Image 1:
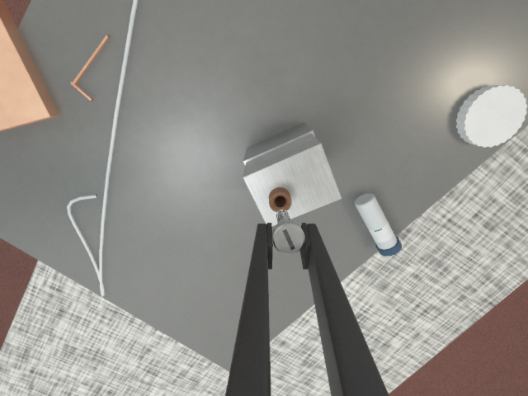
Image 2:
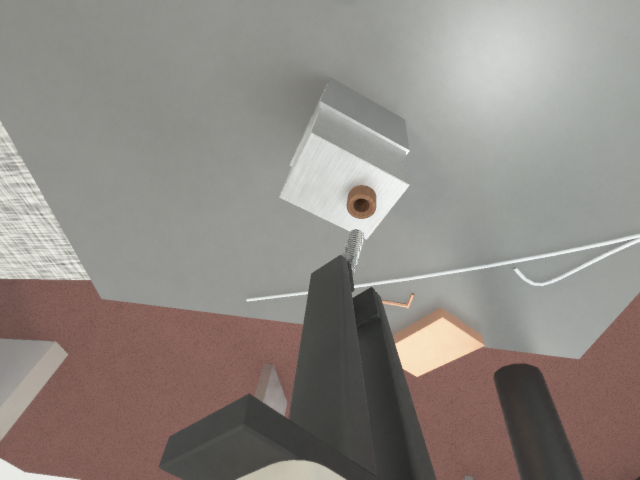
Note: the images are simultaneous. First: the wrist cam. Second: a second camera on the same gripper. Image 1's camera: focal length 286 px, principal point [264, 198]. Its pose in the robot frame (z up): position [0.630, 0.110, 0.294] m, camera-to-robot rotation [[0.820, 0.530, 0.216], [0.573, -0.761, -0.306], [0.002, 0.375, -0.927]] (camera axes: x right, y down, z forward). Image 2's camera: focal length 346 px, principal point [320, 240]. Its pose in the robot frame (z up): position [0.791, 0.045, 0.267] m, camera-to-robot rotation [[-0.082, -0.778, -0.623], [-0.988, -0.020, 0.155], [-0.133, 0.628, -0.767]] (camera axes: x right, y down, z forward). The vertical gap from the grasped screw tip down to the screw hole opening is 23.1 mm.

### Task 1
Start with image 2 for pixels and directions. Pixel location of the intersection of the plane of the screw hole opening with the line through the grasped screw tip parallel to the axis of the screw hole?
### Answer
[359, 208]
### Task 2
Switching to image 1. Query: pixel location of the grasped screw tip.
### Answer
[282, 215]
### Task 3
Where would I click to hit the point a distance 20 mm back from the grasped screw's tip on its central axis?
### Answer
[284, 223]
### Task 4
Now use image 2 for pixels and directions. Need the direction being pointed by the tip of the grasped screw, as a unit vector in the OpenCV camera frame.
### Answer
[0.29, -0.71, 0.65]
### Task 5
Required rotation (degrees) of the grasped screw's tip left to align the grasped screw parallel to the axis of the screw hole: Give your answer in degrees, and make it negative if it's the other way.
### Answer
+9
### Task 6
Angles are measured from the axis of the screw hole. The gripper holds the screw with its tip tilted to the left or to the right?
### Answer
The tip is tilted to the right.
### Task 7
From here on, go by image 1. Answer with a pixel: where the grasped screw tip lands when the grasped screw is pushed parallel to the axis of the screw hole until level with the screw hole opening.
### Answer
[280, 201]
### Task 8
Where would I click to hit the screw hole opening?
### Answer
[280, 202]
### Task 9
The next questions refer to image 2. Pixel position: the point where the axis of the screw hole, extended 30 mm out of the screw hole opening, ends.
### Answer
[358, 242]
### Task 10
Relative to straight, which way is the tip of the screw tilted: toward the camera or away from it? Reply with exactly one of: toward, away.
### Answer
toward
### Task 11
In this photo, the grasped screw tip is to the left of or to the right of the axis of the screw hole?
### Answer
left
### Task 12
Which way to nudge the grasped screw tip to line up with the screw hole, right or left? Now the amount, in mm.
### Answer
right, 1.0 mm
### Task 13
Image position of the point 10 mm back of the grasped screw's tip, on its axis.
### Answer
[352, 248]
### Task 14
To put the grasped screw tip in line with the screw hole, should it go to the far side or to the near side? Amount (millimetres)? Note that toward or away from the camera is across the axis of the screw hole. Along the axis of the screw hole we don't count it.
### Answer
near side, 0.8 mm
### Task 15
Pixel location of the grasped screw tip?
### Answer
[357, 234]
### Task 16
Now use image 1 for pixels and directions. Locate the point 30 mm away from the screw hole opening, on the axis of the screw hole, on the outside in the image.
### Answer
[283, 221]
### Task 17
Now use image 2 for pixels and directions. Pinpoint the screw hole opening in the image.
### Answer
[361, 207]
